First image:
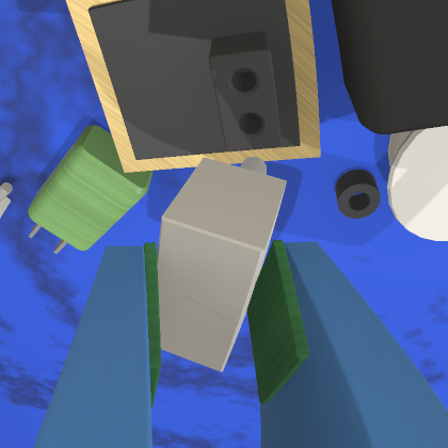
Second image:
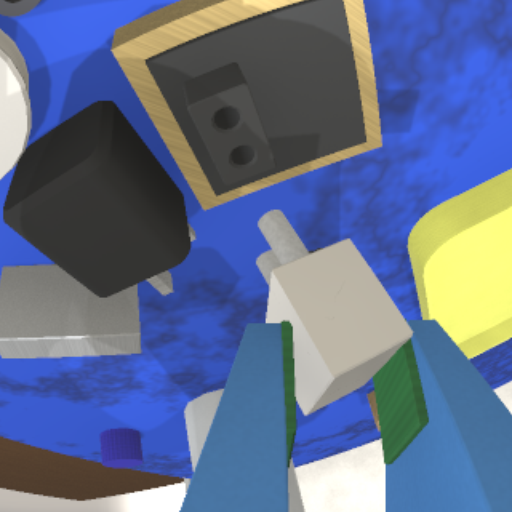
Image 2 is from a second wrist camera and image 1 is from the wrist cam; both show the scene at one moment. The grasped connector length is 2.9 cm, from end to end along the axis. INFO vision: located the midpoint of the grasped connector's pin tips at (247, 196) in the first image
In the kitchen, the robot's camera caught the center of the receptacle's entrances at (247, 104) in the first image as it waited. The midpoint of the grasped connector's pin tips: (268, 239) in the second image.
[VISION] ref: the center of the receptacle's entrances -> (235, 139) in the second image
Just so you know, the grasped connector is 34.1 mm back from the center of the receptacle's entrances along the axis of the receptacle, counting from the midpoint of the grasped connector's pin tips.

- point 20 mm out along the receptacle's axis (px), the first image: (247, 150)
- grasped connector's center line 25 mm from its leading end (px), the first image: (206, 284)
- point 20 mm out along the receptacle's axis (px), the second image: (254, 192)
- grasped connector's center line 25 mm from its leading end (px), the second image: (339, 358)
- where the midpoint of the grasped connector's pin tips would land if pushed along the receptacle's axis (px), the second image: (233, 137)
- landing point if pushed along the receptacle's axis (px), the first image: (248, 106)
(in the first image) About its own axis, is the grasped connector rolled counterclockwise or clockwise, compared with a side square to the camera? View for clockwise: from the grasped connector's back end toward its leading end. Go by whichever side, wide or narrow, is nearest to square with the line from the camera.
counterclockwise
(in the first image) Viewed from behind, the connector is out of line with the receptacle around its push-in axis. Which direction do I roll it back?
Counterclockwise
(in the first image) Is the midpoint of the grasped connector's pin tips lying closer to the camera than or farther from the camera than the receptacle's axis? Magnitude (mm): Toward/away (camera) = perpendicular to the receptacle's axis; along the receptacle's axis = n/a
farther, 1 mm
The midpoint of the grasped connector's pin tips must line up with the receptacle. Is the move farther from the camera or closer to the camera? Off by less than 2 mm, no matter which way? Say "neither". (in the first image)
neither
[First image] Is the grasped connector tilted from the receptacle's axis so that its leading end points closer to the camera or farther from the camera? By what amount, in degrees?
farther, 9 degrees
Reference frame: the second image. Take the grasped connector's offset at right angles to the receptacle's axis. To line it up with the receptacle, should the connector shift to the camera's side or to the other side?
the other side
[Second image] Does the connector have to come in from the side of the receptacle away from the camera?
No
